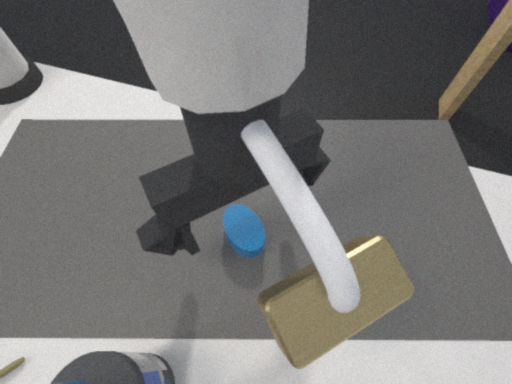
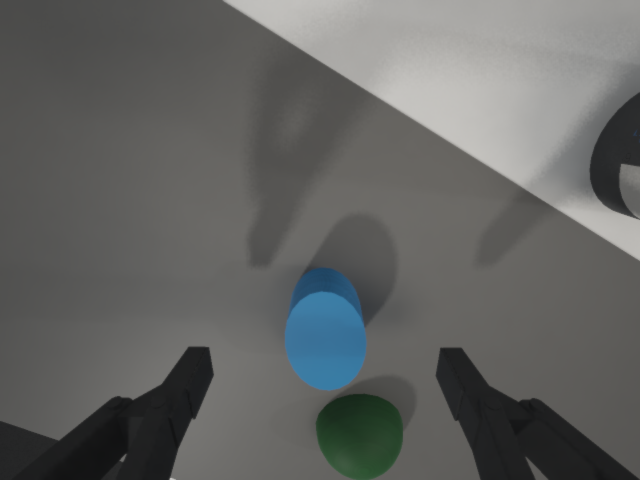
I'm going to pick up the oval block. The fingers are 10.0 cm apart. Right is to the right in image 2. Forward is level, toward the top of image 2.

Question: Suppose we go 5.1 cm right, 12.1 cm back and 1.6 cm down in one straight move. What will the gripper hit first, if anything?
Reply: Nothing
